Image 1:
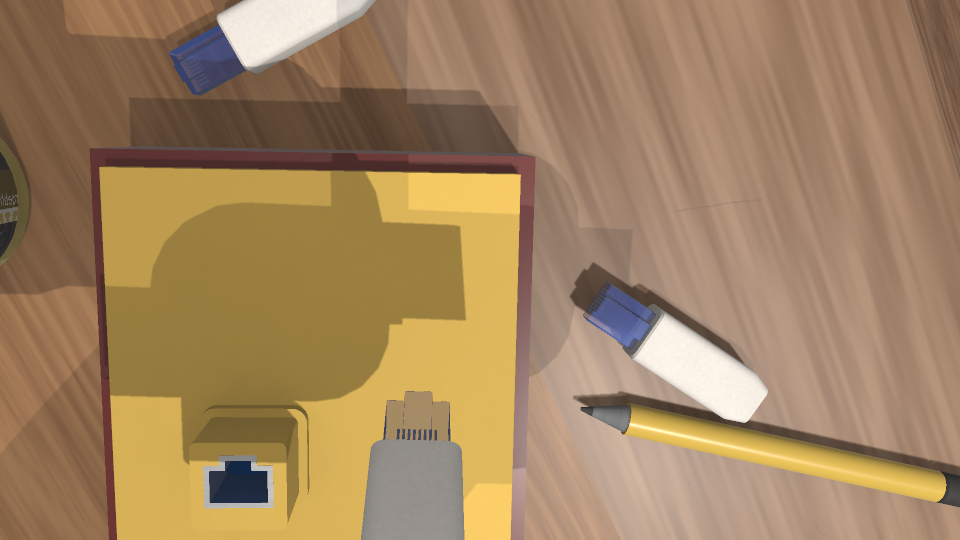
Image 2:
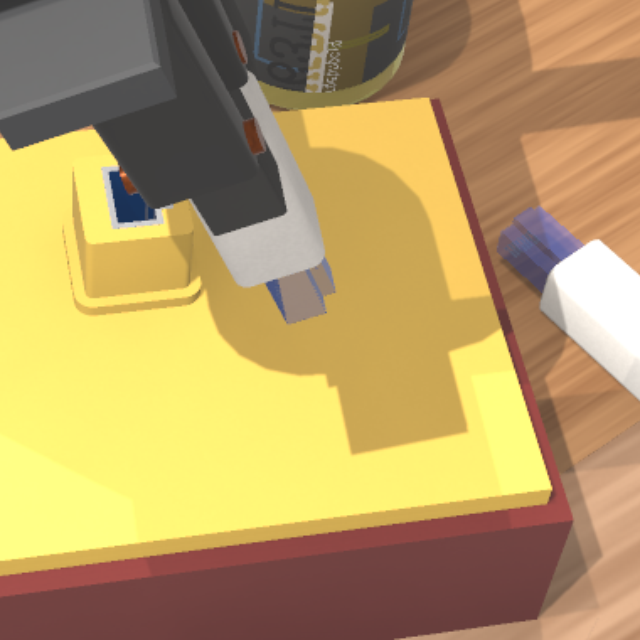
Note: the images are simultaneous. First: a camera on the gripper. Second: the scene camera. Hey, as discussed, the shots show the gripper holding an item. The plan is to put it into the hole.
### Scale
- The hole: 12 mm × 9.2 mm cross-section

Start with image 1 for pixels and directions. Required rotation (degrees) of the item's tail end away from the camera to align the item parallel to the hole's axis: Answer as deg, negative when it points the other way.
-20
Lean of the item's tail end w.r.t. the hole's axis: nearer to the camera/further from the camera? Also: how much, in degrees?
further, 20°
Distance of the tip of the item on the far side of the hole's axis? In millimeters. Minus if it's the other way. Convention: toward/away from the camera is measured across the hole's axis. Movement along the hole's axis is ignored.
-32.1
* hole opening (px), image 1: [238, 487]
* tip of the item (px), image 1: [417, 414]
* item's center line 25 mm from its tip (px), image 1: [413, 514]
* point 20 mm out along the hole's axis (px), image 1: [214, 531]
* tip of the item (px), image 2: [301, 290]
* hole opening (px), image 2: [132, 195]
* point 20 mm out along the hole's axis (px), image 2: [134, 121]
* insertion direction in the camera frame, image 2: [-0.07, 0.62, 0.79]
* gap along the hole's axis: 17.5 mm
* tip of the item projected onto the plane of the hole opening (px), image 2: [292, 352]
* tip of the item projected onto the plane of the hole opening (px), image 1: [419, 386]
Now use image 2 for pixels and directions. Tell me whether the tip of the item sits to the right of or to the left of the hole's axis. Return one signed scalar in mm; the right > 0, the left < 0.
+29.8
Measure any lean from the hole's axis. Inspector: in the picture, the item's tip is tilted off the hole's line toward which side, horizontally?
Right
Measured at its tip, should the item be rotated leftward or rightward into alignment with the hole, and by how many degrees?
Leftward, 20°
